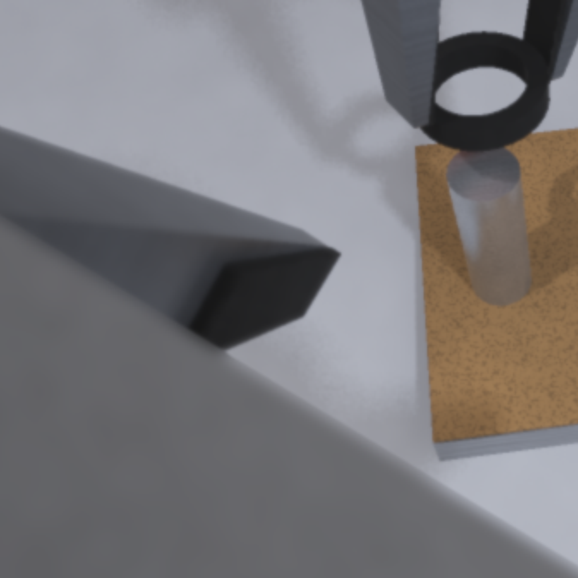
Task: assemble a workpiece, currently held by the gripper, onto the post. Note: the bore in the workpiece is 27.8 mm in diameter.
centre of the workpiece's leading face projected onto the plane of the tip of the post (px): x=489, y=151
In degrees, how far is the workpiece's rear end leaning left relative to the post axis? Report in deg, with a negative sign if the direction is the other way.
1
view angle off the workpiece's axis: 49 deg
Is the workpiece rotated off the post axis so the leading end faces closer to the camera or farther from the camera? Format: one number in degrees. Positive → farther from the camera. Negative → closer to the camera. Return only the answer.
-2
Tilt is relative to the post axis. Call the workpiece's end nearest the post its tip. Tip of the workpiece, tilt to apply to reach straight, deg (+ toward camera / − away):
-2°
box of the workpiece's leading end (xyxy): [413, 54, 550, 152]
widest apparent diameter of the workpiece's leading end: 137 px
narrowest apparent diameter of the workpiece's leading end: 96 px
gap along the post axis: 20 mm
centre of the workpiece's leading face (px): x=481, y=101
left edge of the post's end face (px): x=446, y=177
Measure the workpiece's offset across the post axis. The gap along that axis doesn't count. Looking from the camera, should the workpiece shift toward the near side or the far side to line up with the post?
Near side
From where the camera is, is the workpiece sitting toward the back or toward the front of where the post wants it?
back
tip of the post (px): x=483, y=171
